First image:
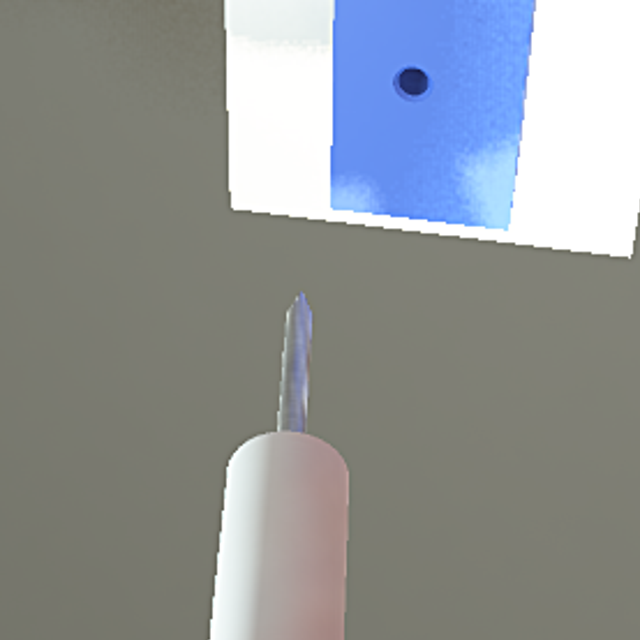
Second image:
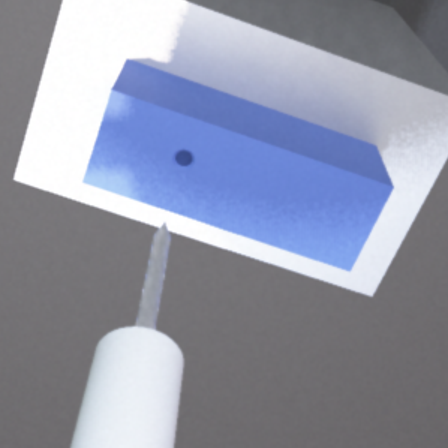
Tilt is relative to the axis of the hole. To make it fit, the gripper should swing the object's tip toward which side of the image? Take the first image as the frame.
Right

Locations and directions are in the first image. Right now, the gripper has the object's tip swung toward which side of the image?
Left

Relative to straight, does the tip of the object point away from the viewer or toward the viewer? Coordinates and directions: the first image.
away

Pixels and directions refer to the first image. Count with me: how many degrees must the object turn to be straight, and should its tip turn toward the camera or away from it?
2 degrees, toward the camera.

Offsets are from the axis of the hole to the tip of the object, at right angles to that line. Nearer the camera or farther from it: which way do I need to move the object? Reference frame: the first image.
Nearer the camera.

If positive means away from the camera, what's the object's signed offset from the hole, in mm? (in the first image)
+3.0 mm

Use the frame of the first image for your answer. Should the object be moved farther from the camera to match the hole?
No

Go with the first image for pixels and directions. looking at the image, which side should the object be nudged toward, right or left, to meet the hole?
right

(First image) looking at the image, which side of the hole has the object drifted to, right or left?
left

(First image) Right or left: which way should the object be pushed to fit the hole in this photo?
It should be pushed to the right.
